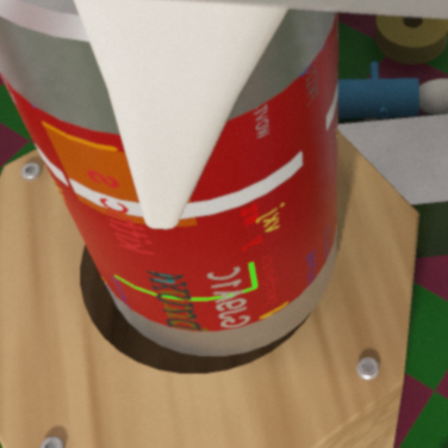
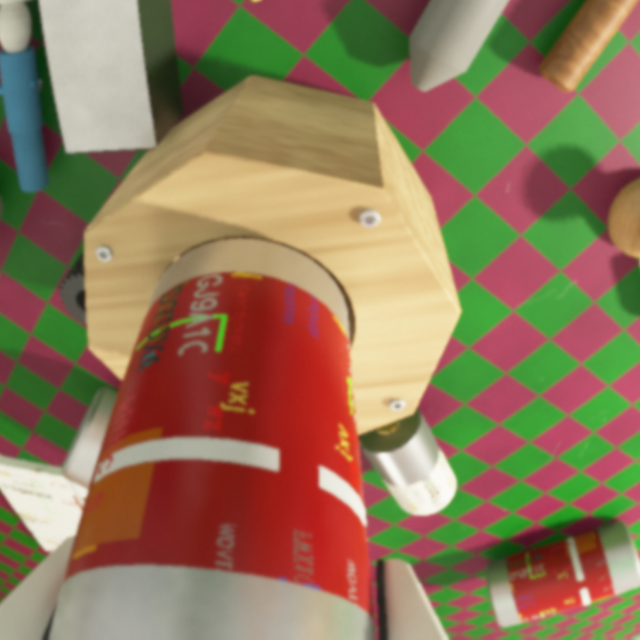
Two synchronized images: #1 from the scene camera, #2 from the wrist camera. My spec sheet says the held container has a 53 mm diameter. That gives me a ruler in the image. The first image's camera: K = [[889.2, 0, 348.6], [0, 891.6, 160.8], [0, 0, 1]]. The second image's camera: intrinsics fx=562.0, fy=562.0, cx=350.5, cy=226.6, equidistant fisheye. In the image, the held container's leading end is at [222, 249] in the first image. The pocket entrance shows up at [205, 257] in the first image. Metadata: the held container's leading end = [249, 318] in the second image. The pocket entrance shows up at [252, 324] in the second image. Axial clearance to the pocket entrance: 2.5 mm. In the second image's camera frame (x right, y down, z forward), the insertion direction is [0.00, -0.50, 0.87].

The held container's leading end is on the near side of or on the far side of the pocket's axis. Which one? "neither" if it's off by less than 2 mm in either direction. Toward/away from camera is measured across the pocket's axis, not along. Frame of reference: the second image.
Near side

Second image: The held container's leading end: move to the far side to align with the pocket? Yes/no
Yes

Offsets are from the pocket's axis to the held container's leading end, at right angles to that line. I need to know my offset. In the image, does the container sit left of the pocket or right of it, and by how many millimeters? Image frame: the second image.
Left of it, 1.3 mm

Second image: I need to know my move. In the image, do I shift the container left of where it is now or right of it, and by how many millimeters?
Right of it, 1.3 mm

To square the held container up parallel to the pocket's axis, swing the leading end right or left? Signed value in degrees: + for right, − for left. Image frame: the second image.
+3

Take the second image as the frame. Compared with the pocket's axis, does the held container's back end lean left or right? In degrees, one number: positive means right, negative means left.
+3
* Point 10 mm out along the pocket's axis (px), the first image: [200, 234]
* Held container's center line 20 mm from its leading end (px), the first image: [212, 206]
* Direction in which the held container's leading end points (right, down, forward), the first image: [-0.01, 0.54, 0.84]
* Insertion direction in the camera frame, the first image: [-0.01, 0.59, 0.81]
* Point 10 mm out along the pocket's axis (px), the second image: [247, 349]
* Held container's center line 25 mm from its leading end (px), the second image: [240, 385]
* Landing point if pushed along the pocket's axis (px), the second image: [250, 313]
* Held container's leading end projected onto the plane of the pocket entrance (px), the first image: [223, 255]
